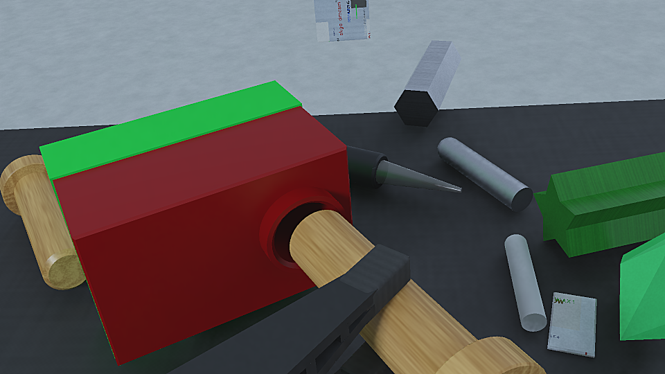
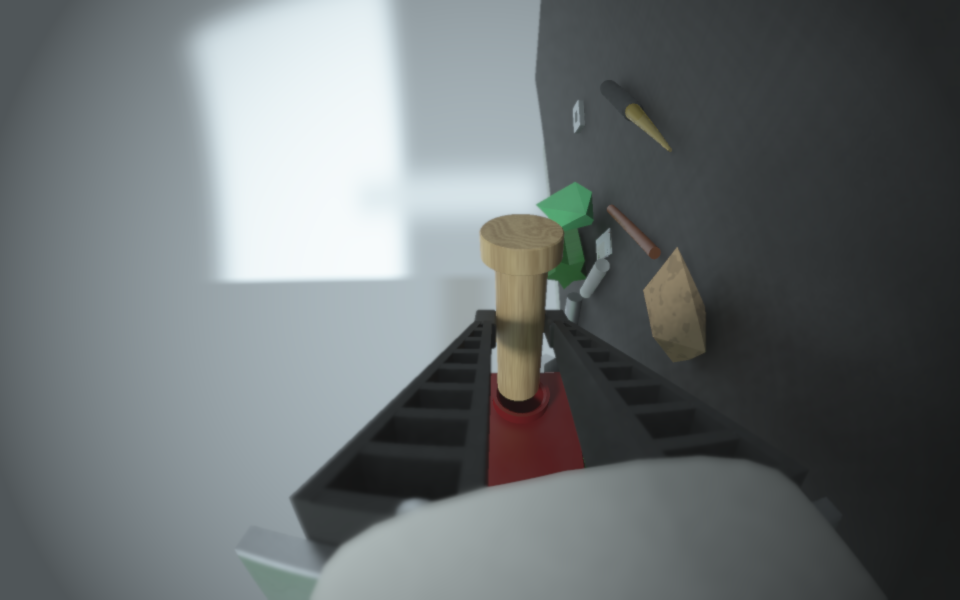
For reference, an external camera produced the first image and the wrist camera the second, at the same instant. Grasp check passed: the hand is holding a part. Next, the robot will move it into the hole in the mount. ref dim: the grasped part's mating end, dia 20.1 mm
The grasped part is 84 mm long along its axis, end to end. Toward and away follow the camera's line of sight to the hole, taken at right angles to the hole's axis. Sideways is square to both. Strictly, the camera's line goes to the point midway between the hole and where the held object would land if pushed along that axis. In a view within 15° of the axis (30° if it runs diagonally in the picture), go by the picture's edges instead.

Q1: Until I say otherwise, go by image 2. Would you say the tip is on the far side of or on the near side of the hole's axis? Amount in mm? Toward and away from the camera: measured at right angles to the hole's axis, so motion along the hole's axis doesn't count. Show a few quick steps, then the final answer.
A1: Image 2: tip at (518, 387), hole at (521, 393)
Image 1: tip at (315, 235), hole at (308, 235)
Let g be the gap along the axis, d the offset away from image 2's camera, and s the offset to the right in image 2
s ≈ -1.8 mm
In image 2 it looks 2.7 mm out along the axis: 0.61 g + 0.79 d + 0.01 s = 2.7
In image 1 it looks 1.7 mm across the axis (right is positive): 0.85 d - 0.53 s = 1.7
Solving: g = 3.3 mm, d = 0.9 mm
So: far side, 0.9 mm
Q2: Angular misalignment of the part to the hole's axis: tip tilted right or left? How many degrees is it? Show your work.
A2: Tip at (518, 387)
50 mm back along its center line: (520, 305)
If it were straight, that would be at (523, 308)
The difference has a component of 3.3 px left
At about 2.5 px/mm, that's 3.3 / 2.5 = 1.3 mm
Its tail end leans asin(1.3 / 50) = 1° that way, so its tip points right
So: right, 1°
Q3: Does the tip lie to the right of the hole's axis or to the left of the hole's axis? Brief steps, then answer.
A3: Tip at (518, 387), hole at (521, 393)
Gap along the axis ≈ 3.4 mm
Pushed straight in, it lands at (517, 391)
Its miss has a component of 3.5 px left
Scale that way ≈ 2.01 px/mm
Offset = 3.5 / 2.01 = 1.7 mm
So: left
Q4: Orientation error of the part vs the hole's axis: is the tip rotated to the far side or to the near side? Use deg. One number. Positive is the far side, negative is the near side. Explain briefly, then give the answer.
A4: Tip at (518, 387)
50 mm back along its center line: (520, 305)
If it were straight, that would be at (523, 308)
The difference has a component of 3.0 px to the far side
At about 1.59 px/mm, that's 3.0 / 1.59 = 1.9 mm
Its tail end leans asin(1.9 / 50) = 2° that way, so its tip points to the near side
So: -2
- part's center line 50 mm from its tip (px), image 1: (408, 330)
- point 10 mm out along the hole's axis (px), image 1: (322, 252)
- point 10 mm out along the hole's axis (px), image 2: (522, 380)
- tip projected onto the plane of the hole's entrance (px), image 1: (310, 230)
